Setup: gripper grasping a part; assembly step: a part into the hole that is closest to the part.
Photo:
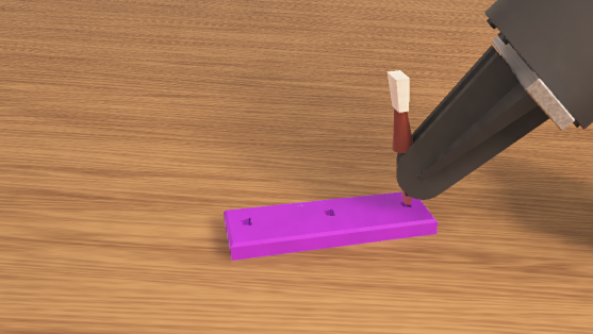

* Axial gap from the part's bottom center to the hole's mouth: 2.5 mm
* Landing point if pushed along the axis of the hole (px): [406, 208]
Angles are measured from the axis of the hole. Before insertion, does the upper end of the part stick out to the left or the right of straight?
left
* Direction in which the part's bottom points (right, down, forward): [0.04, 0.89, 0.46]
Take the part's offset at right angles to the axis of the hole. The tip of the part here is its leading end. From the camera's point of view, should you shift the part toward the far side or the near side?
The far side
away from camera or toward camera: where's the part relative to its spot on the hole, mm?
toward camera, 4.3 mm
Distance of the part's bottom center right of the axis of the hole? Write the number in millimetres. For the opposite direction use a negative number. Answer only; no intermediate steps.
+0.6
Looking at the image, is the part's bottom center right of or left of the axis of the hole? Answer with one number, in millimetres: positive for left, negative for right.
-0.6
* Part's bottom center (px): [407, 203]
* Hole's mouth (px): [405, 204]
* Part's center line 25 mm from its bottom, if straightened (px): [409, 149]
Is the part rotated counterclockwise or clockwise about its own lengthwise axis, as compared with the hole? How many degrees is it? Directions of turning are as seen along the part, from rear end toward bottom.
Can't tell exactly from this view: somewhere between 29° clockwise and 8° counterclockwise. I'd look again from closer, or from another side.
